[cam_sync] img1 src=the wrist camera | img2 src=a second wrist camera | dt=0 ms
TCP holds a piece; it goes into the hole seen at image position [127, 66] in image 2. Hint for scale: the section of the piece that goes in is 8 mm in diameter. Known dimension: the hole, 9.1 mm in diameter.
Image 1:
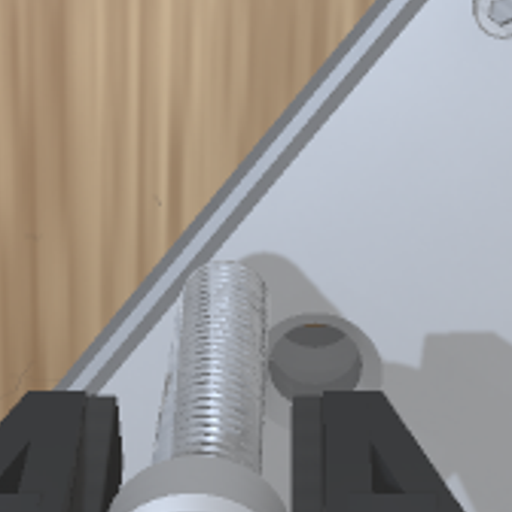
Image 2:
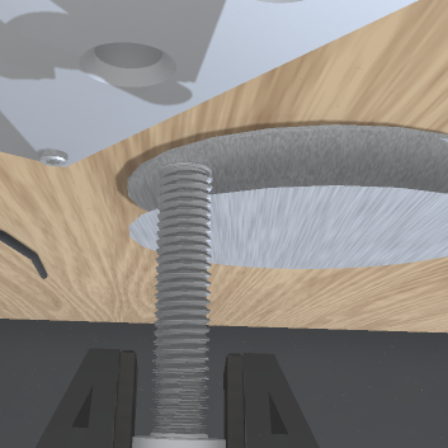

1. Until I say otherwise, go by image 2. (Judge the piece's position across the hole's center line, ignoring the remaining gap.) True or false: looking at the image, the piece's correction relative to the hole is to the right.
False
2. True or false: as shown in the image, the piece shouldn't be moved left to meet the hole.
False
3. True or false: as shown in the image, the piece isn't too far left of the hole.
True
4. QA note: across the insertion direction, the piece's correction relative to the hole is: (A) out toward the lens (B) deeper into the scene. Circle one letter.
A
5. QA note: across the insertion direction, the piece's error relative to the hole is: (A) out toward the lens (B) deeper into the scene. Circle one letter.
B
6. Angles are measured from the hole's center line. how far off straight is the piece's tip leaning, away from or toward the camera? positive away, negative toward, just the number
+2°
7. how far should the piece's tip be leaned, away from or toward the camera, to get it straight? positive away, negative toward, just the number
-2°
